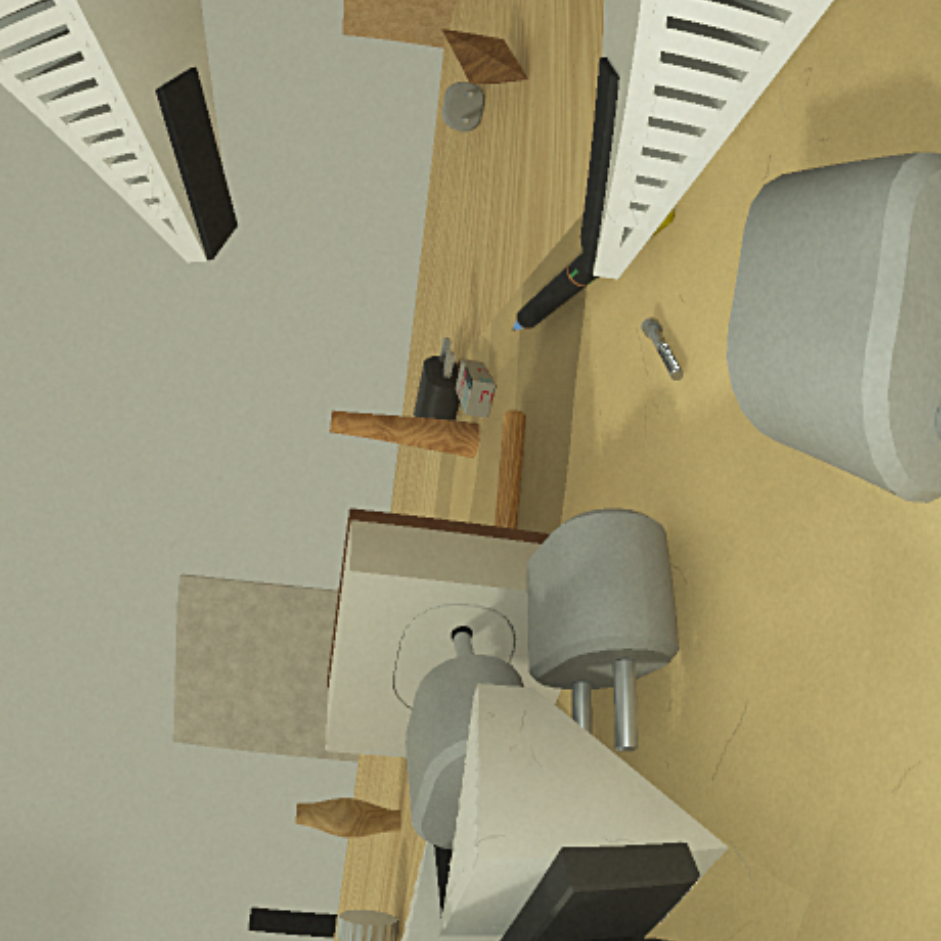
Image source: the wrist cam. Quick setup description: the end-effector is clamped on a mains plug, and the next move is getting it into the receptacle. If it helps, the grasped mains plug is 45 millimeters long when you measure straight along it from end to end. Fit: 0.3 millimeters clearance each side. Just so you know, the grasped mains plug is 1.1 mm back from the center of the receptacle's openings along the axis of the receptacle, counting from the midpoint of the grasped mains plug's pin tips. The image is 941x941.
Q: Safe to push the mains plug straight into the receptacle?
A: Yes. It's lined up and straight, so slide it straight in.
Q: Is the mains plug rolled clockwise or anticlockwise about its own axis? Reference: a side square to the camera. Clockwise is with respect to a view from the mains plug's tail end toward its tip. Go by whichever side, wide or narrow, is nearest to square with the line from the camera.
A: clockwise
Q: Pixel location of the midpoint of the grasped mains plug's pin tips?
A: (453, 667)
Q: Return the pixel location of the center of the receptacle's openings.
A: (453, 664)
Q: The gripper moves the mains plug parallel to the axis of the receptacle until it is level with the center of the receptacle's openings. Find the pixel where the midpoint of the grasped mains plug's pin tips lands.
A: (452, 664)
